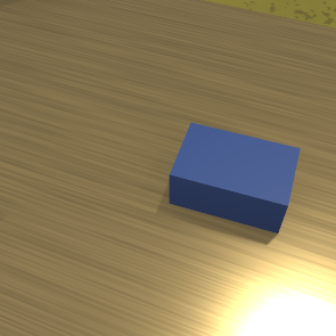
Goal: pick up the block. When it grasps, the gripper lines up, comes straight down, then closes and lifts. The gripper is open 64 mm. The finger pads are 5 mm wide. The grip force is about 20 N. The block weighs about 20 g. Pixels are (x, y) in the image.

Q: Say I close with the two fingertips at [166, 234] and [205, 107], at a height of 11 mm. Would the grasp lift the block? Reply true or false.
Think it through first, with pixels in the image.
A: Way in: clear.
The fingers overlap it by 8 mm from their tips.
Width at the pads: 26 mm
Once gripped, the pads press on it head-on.
Weight: about 20 g
Center of mass: [233, 176], 18 mm horizontally from the middle of where it's gripped
The pads can hold that.
Answer: true
